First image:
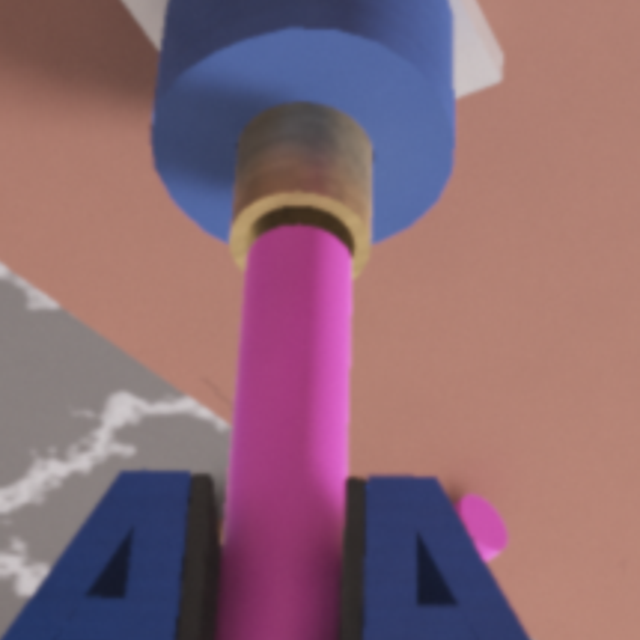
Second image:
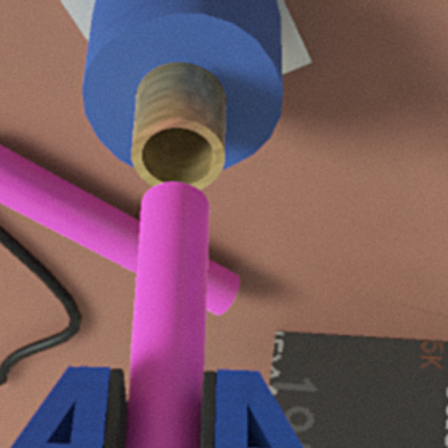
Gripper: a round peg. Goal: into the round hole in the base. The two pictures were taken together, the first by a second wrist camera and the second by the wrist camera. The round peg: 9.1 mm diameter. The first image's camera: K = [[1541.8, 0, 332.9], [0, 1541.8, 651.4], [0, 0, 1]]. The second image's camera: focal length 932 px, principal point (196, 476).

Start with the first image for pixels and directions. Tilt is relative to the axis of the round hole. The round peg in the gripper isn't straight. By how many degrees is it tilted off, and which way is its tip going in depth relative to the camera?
4°, tip away from the camera
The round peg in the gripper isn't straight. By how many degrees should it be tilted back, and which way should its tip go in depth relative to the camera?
4°, tip toward the camera
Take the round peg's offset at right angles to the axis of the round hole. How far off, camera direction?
3 mm too close to the camera.
